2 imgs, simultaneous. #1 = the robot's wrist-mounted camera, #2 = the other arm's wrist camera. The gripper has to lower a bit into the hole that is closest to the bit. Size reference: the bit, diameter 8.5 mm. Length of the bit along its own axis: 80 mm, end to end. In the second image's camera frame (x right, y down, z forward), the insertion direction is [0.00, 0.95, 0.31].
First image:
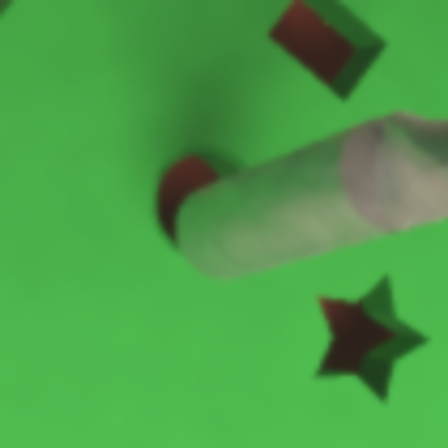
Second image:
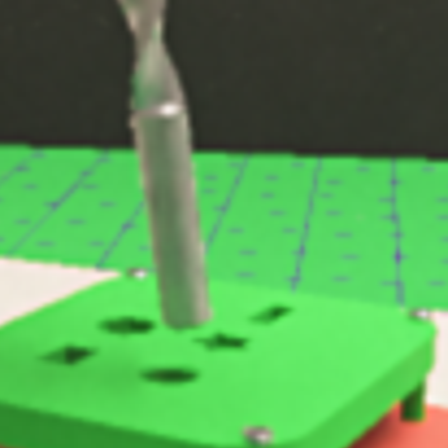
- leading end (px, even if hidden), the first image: (217, 233)
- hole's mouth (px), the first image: (205, 203)
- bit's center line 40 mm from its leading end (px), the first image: (422, 162)
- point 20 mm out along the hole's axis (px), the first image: (282, 205)
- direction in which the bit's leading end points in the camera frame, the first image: [-0.31, 0.24, 0.92]
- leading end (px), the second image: (188, 324)
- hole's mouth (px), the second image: (169, 373)
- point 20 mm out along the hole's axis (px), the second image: (171, 257)
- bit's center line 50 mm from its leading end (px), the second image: (145, 16)
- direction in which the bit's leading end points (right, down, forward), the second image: [0.15, 0.95, 0.29]
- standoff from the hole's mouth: 9.0 mm
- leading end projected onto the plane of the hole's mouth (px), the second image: (186, 376)
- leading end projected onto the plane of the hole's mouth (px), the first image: (185, 230)
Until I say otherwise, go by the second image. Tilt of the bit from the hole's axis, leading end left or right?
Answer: right
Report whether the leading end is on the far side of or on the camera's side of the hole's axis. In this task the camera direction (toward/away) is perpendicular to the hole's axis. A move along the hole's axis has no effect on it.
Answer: camera's side
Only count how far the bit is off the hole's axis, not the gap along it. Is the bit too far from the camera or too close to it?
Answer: Too close to the camera, by 1.5 mm.
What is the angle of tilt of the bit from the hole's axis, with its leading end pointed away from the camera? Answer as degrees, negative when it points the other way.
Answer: -0.8
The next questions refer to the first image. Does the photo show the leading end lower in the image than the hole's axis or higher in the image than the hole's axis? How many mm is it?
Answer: lower, 2.7 mm
